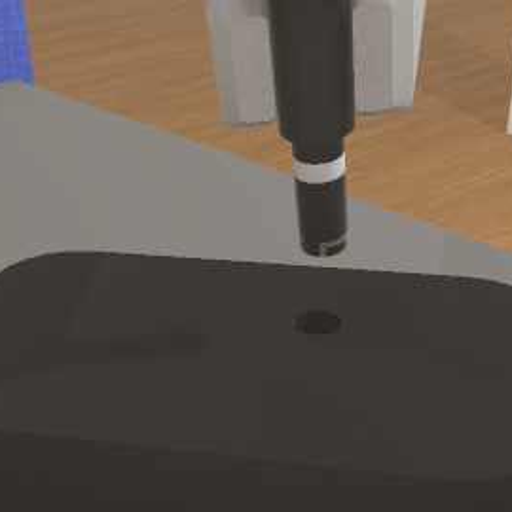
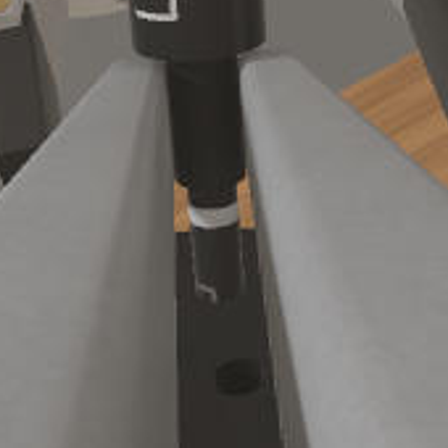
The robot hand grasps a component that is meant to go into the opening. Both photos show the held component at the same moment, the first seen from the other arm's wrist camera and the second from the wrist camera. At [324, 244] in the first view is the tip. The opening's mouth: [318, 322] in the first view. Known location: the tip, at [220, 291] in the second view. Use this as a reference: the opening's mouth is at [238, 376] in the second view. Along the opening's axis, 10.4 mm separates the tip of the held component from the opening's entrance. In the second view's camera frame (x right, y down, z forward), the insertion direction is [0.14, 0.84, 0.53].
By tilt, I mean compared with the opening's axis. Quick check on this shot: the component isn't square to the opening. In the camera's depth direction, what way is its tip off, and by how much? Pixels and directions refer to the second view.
Toward the camera, 10°

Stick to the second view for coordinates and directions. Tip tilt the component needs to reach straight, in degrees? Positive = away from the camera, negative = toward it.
+10°

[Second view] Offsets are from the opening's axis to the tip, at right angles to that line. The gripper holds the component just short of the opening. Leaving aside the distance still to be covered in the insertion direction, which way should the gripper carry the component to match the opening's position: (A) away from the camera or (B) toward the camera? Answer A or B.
B

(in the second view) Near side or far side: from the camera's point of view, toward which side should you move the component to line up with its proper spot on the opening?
Near side
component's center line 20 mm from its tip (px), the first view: [312, 58]
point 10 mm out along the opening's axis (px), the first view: [320, 240]
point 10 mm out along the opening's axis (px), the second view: [225, 306]
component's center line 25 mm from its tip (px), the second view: [201, 68]
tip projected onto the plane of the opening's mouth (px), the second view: [234, 364]
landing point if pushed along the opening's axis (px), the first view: [321, 331]

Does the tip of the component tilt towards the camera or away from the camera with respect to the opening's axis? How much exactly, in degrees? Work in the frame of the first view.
away, 10°

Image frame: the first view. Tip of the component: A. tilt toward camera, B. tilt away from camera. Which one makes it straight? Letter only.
A

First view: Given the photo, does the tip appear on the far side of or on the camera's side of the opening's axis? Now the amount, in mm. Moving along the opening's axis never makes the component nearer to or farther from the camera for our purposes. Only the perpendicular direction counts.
camera's side, 2.2 mm

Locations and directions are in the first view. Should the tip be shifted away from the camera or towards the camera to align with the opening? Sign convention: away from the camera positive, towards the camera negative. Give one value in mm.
2.2
